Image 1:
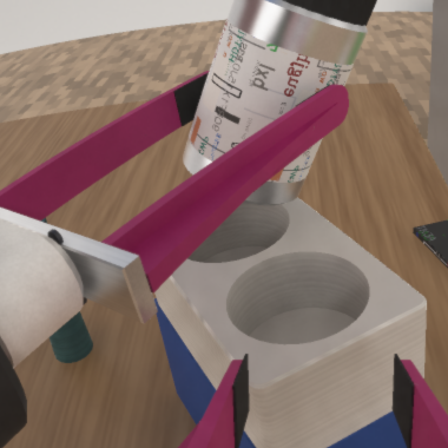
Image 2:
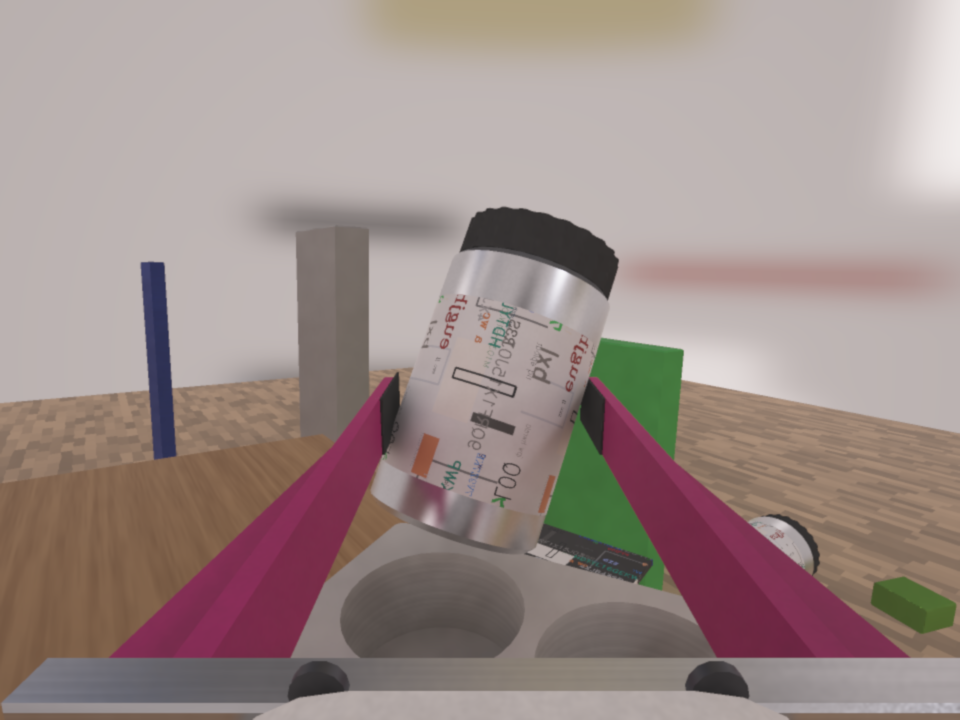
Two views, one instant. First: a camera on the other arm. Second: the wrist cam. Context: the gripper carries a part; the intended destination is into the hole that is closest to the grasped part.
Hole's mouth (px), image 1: (229, 226)
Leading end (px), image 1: (240, 176)
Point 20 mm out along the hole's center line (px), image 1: (220, 186)
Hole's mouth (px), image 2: (433, 604)
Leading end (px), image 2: (451, 522)
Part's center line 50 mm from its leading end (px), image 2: (504, 362)
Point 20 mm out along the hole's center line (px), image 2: (432, 542)
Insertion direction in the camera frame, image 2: [0.00, 0.98, 0.22]
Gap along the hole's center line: 21.7 mm
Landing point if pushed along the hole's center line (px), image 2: (452, 587)
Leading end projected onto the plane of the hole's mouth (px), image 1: (248, 219)

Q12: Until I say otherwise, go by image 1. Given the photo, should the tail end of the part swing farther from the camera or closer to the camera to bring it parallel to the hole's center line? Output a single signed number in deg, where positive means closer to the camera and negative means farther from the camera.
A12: 1

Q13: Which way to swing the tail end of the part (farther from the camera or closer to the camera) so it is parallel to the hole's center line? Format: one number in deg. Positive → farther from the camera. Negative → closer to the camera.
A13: -1

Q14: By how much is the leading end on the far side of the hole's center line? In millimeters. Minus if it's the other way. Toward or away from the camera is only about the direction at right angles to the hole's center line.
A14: 2.0

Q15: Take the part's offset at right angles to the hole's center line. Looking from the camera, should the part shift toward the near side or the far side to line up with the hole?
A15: Near side

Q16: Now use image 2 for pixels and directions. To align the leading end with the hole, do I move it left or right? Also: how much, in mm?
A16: Left, 5.5 mm

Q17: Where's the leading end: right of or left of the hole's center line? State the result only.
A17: Right
